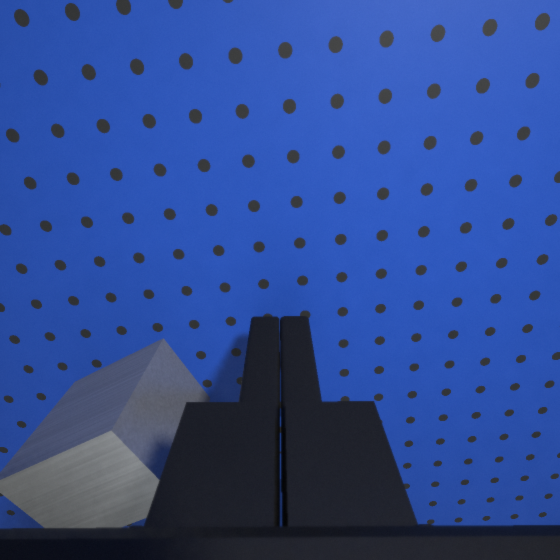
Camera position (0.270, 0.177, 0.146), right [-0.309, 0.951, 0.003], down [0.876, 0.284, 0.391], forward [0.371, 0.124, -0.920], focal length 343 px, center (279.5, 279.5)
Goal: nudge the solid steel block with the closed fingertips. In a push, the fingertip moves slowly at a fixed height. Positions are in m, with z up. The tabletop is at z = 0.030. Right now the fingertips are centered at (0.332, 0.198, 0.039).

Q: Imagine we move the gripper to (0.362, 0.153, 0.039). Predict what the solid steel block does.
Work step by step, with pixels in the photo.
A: The push goes from (279, 329) to (142, 363).
In the photo, it goes mostly left.
The center of mass is at (120, 433). Projected to the push's height, it's at (135, 404).
The push's line passes above the center of mass.
Pushing left, above the center of mass, turns it counterclockwise.
Answer: It slides, and turns counterclockwise by about 35° (seen from above).
